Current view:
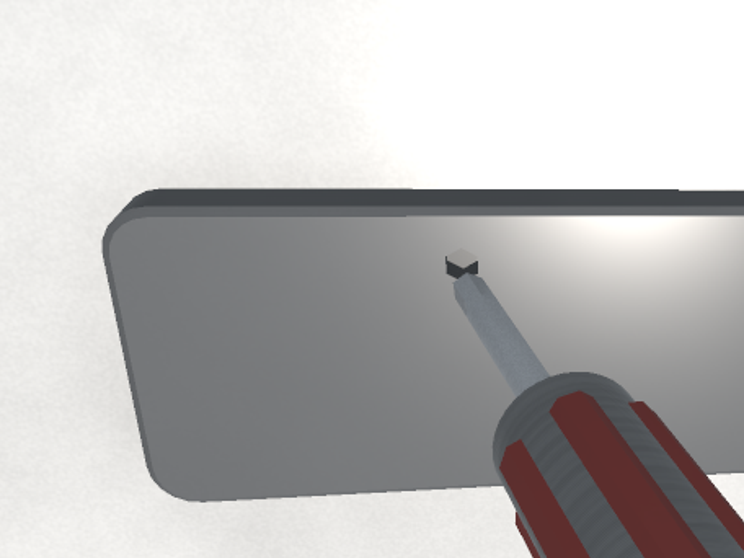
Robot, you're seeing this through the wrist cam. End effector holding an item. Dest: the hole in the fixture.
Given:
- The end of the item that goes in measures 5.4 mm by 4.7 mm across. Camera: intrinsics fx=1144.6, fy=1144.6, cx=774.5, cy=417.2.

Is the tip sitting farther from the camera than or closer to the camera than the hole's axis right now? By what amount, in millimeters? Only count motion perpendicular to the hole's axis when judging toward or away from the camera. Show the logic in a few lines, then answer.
Tip at [468, 287], hole at [461, 265]
Gap along the axis ≈ 3.1 mm
Pushed straight in, it lands at [468, 280]
Its miss has a component of 15.0 px farther from the camera
Scale that way ≈ 5.83 px/mm
Offset = 15.0 / 5.83 = 2.6 mm
=> 2.6 mm farther
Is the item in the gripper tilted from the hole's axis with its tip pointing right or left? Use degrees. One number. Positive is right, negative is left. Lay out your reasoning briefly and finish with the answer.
Tip at [468, 287]
50 mm back along its center line: [560, 429]
If it were straight, that would be at [464, 432]
The difference has a component of 96.7 px right
At about 8.23 px/mm, that's 96.7 / 8.23 = 11.7 mm
Its rear end leans asin(11.7 / 50) = 14° that way, so its tip points left
=> -14
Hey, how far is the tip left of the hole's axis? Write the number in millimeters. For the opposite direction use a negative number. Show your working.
Tip at [468, 287], hole at [461, 265]
Gap along the axis ≈ 3.1 mm
Pushed straight in, it lands at [468, 280]
Its miss has a component of 7.0 px right
Scale that way ≈ 6.4 px/mm
Offset = 7.0 / 6.4 = 1.1 mm
=> -1.1
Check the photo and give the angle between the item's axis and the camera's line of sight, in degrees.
25
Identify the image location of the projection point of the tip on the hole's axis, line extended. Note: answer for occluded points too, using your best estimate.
[461, 271]
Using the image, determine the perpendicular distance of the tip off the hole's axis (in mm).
2.8
